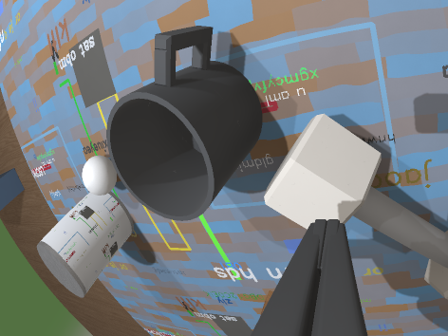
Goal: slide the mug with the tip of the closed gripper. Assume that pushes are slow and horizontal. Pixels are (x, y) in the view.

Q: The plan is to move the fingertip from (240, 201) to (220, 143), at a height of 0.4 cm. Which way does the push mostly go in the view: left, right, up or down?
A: up

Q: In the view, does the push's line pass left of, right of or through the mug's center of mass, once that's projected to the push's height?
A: Through it

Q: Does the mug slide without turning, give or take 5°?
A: Yes
